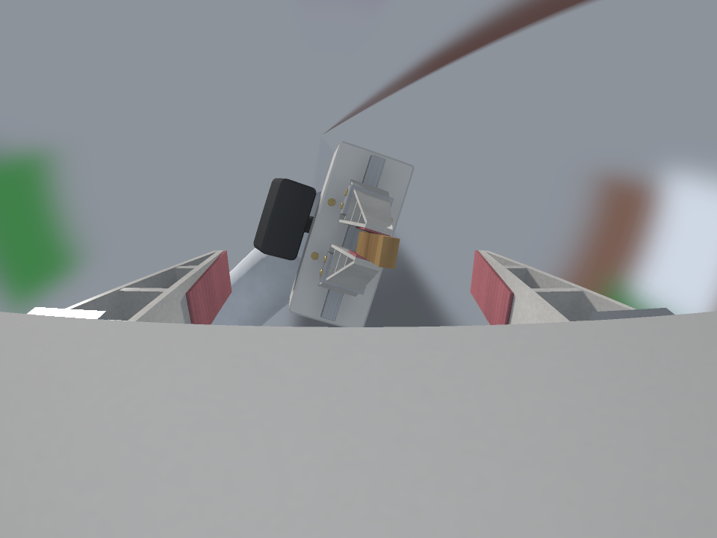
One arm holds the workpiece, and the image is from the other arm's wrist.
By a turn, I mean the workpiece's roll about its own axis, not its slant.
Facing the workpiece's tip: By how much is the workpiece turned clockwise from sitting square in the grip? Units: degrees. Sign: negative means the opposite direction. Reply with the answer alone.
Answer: -8.5
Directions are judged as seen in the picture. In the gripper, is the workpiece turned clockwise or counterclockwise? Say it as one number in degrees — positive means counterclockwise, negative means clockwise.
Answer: 8.5
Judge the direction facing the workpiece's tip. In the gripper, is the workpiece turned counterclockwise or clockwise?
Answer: counterclockwise
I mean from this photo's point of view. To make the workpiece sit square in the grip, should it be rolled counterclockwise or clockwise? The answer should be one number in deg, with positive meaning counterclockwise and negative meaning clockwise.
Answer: -8.5
